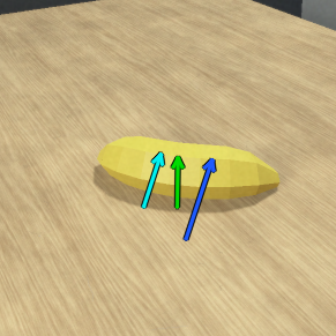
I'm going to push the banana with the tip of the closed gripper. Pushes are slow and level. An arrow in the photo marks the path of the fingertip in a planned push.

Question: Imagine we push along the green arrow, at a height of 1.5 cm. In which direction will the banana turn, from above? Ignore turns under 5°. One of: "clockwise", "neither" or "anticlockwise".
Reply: neither
